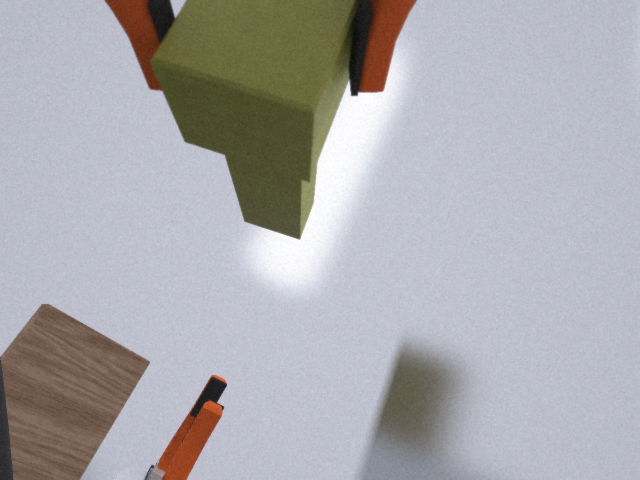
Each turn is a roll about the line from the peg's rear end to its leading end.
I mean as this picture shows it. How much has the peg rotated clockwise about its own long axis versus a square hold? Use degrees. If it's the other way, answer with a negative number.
20
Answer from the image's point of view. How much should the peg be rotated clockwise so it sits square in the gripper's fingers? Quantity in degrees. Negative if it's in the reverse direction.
-20
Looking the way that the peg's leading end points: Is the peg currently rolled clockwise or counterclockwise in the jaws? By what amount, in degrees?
20° clockwise
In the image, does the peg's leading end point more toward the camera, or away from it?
Away
